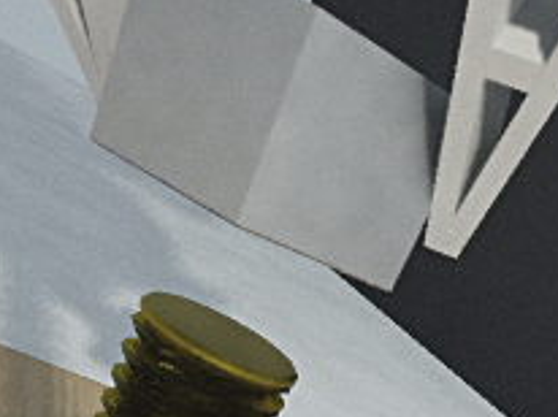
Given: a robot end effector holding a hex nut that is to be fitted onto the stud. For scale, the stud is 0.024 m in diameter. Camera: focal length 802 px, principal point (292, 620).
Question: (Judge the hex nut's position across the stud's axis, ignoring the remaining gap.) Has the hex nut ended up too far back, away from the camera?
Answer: Yes
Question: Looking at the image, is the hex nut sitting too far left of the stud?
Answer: Yes
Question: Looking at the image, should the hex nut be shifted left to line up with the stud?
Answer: No
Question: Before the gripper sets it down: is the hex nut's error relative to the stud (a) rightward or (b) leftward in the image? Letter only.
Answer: b
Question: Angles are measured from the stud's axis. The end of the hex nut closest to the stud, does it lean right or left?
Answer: It leans right.
